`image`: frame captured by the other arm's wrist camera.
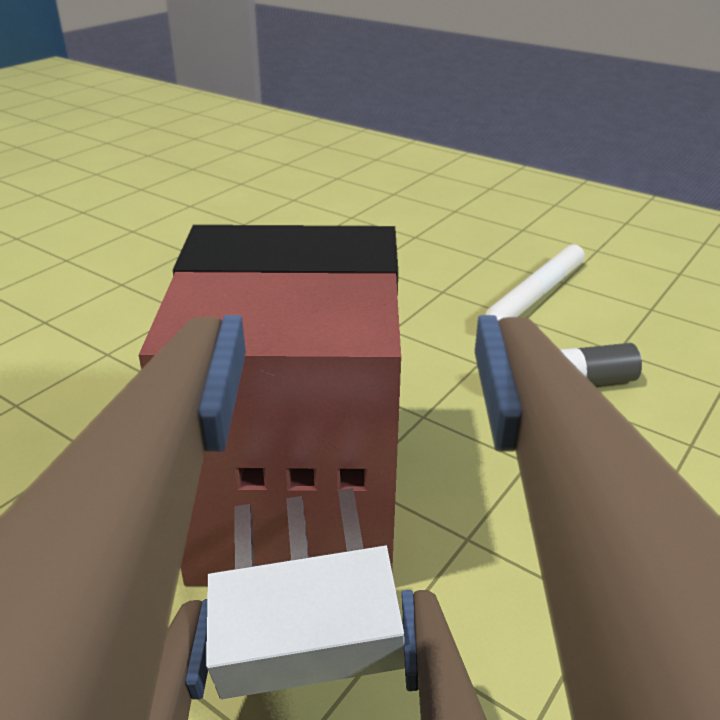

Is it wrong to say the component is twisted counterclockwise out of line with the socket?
No
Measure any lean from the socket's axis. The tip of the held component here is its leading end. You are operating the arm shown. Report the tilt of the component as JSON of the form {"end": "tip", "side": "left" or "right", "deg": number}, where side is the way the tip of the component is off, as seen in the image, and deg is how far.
{"end": "tip", "side": "left", "deg": 9}
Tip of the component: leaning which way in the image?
Left
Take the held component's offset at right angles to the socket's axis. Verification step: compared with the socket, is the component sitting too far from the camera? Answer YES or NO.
YES
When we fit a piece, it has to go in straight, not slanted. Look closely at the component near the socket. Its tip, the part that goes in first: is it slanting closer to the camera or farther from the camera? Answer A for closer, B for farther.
A
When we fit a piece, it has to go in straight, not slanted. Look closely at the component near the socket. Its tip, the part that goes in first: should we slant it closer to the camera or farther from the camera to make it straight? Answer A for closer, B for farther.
B
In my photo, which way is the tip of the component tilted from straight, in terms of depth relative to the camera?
Toward the camera
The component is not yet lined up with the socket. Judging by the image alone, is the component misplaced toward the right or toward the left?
Toward the left
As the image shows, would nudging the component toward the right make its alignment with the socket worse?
No
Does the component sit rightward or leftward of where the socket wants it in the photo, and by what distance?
Leftward, 1.0 mm
